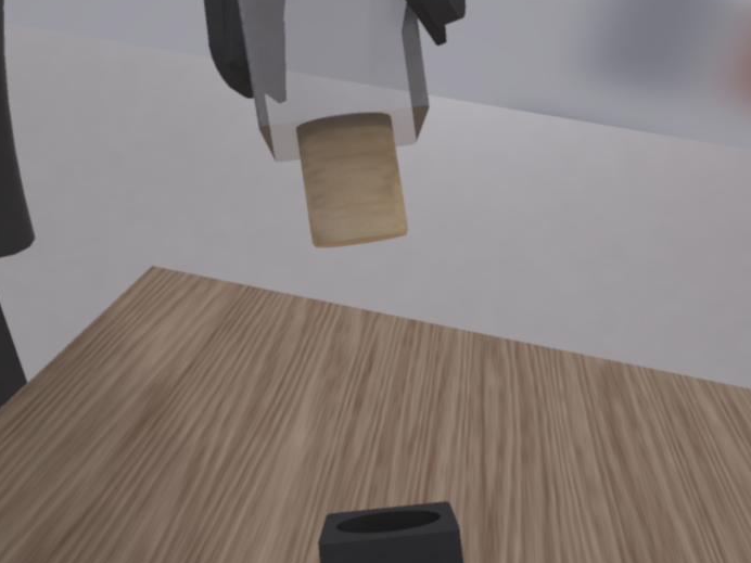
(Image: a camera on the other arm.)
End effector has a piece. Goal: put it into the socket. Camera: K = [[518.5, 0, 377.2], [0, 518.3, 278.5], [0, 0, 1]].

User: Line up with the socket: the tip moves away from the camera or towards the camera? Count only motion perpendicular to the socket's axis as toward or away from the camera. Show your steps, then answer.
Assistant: Tip at (361, 240), socket at (388, 521)
Gap along the axis ≈ 59.1 mm
Pushed straight in, it lands at (390, 527)
Its miss has a component of 6.4 px towards the camera
Scale that way ≈ 1.8 px/mm
Offset = 6.4 / 1.8 = 3.6 mm
Answer: away
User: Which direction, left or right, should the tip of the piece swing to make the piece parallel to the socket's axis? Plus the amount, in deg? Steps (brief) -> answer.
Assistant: Tip at (361, 240)
50 mm back along its center line: (327, 17)
If it were straight, that would be at (339, 21)
The difference has a component of 10.5 px left
At about 4.52 px/mm, that's 10.5 / 4.52 = 2.3 mm
Its rear end leans asin(2.3 / 50) = 3° that way, so its tip points right
Answer: left, 3°
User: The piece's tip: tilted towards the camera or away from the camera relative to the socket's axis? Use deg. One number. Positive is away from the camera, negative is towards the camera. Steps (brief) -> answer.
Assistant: If it were straight, the piece would be seen about 100° from end-on
It's seen about 98° from end-on
Its rear end leans 100 - 98 = 2° towards the camera, so its tip points away from the camera
Answer: 2
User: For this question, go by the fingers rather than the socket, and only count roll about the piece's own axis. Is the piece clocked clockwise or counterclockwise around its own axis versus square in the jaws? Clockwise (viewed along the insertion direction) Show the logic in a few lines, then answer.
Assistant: Across its tip, its midline runs from (316, 247) to (405, 234)
Square in the fingers, that would run from (323, 249) to (402, 231)
So it's rolled about 30° counterclockwise
Answer: counterclockwise
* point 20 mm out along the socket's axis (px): (378, 423)
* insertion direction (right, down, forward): [0.10, 0.99, -0.10]
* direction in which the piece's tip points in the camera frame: [0.15, 0.99, -0.06]
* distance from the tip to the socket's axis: 3.5 mm
